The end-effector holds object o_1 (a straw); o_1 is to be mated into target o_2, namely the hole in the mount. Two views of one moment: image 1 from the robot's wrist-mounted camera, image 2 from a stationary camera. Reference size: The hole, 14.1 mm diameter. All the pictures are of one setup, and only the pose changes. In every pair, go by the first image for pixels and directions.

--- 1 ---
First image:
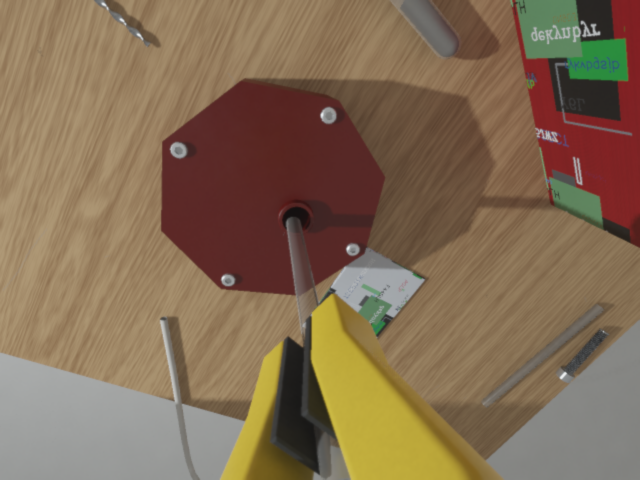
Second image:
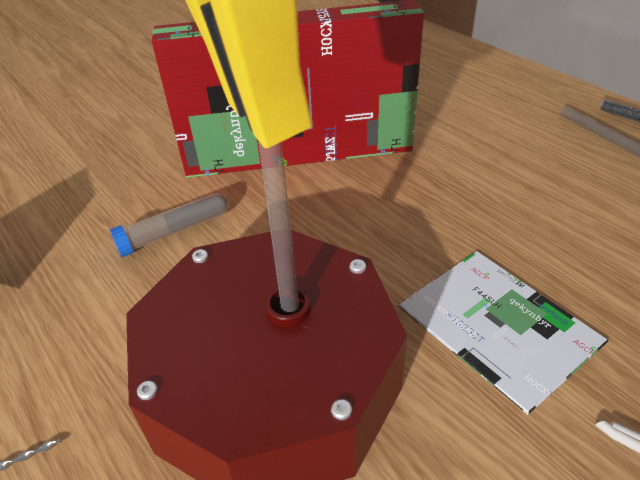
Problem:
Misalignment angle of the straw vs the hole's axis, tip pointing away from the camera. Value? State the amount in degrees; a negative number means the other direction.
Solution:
0
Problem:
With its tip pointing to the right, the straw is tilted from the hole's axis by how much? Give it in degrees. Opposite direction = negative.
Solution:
0
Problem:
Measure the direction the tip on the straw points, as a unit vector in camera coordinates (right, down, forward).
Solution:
[-0.14, -0.43, 0.89]

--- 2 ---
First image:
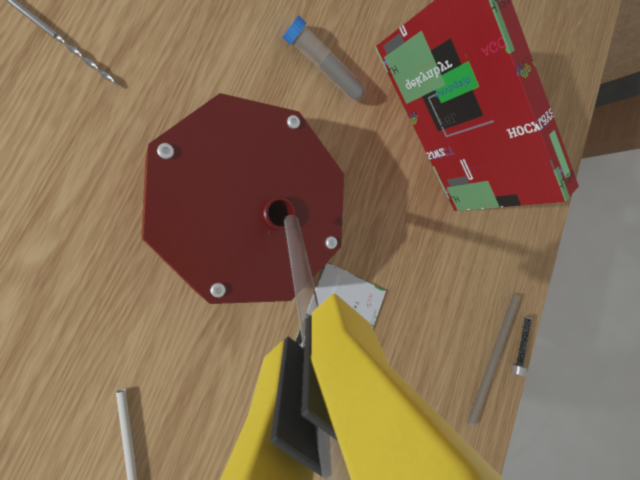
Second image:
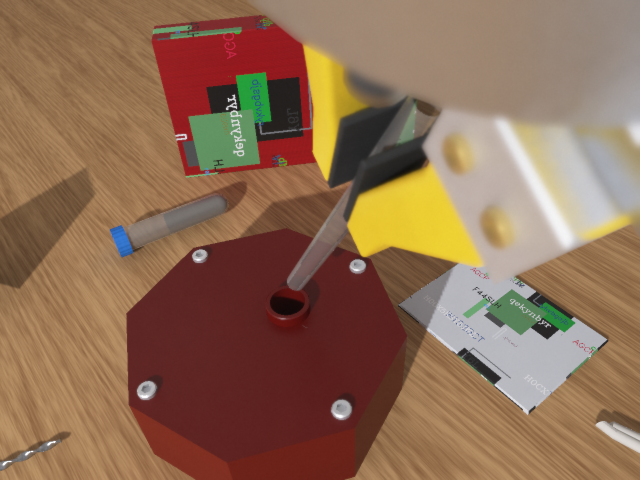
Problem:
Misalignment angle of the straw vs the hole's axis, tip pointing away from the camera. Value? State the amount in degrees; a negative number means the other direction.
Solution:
22
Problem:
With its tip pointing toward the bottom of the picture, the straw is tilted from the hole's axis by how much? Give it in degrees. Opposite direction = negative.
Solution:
-23
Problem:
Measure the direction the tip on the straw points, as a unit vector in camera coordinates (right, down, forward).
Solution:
[-0.15, -0.44, 0.88]

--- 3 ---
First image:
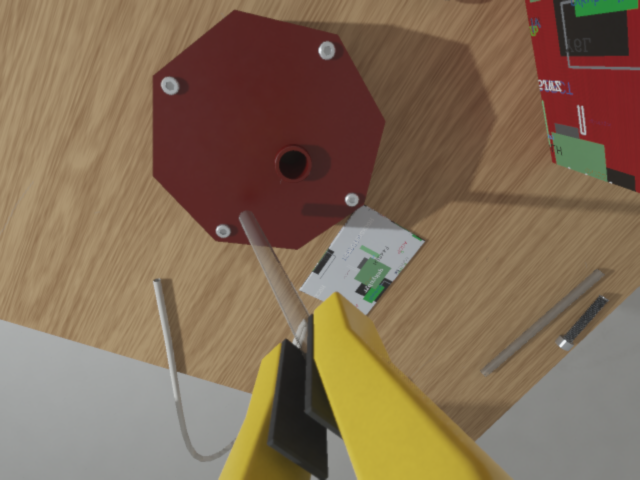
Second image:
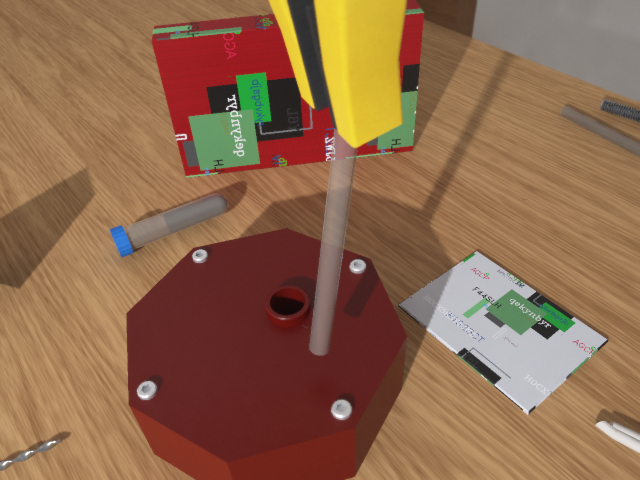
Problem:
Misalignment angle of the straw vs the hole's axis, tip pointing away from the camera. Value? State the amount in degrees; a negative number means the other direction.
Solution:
-4
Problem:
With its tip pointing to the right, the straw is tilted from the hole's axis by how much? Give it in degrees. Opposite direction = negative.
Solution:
-14
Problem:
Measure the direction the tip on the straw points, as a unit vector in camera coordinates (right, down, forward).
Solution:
[-0.38, -0.47, 0.80]

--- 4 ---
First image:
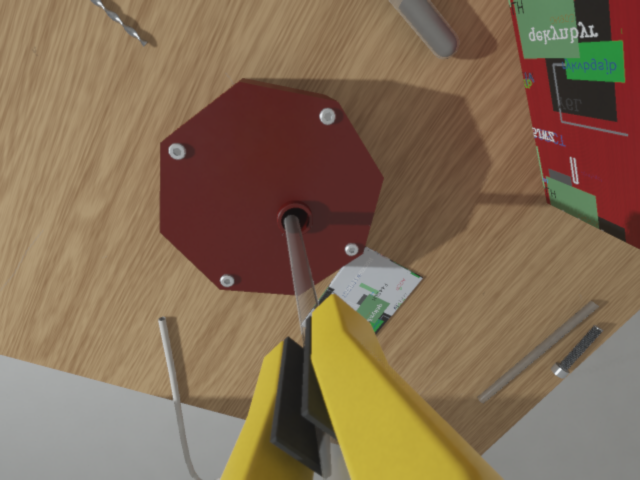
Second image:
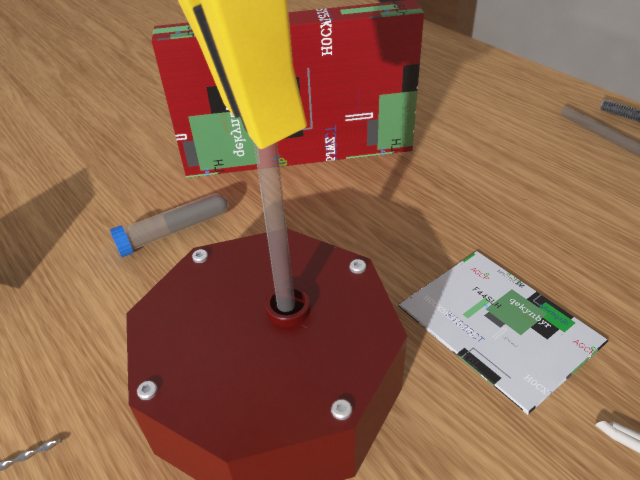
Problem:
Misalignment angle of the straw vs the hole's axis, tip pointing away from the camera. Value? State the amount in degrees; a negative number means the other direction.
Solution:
0
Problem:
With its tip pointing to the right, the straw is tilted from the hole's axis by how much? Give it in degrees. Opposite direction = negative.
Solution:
0
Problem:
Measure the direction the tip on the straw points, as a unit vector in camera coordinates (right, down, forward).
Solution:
[-0.15, -0.44, 0.88]

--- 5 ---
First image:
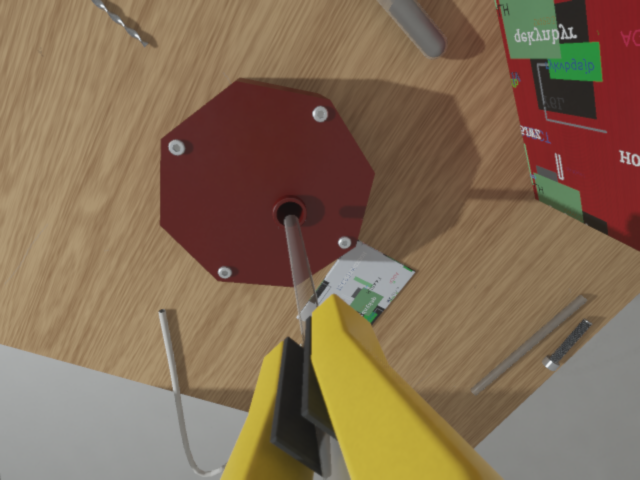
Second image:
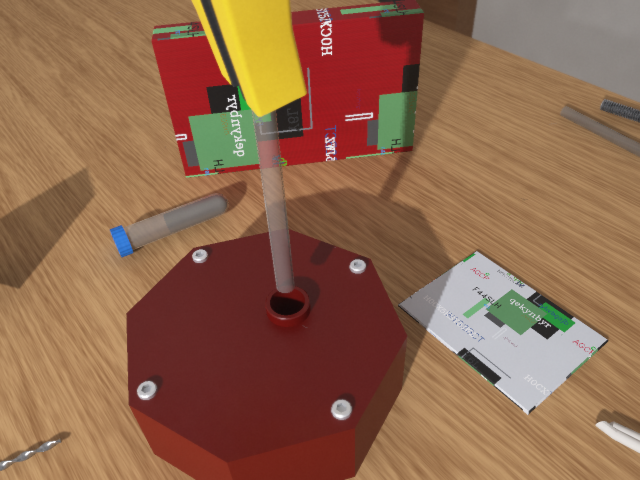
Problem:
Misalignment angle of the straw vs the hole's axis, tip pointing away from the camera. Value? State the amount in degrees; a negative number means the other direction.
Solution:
0
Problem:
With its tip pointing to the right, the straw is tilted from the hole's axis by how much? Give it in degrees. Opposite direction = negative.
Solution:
0
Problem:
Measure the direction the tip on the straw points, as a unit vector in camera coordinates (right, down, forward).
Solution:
[-0.15, -0.44, 0.88]
